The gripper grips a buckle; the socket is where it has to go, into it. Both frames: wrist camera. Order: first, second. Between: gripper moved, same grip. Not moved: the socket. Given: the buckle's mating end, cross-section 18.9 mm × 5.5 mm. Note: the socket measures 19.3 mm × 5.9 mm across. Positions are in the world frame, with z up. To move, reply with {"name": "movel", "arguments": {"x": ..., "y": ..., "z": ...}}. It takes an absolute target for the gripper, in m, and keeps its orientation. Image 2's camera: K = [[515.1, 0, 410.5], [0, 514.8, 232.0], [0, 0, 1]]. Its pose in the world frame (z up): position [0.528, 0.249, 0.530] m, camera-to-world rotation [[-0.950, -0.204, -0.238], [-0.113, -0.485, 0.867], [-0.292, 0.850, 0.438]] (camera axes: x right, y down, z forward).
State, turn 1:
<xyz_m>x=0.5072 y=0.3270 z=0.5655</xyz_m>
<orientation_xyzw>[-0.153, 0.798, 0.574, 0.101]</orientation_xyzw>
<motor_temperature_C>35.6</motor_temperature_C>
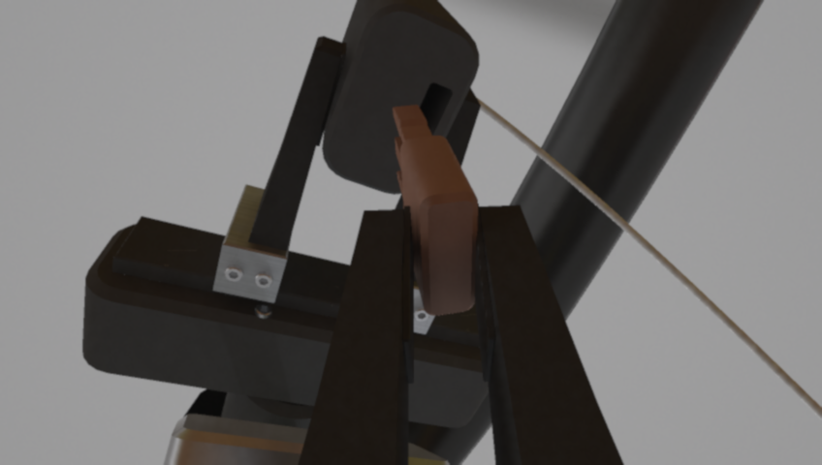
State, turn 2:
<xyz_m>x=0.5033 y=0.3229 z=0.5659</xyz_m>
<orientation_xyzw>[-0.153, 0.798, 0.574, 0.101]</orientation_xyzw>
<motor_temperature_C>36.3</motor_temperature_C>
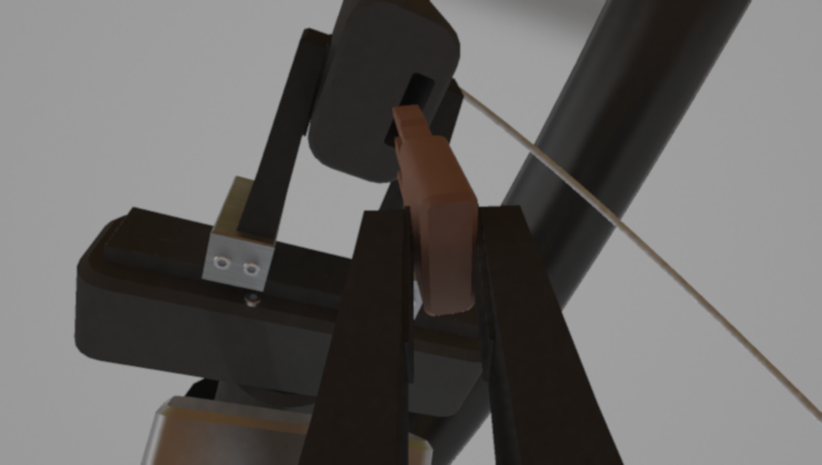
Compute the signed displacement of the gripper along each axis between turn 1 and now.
x=-0.0039 y=-0.0041 z=0.0004

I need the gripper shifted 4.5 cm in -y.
{"name": "movel", "arguments": {"x": 0.5033, "y": 0.2779, "z": 0.5659}}
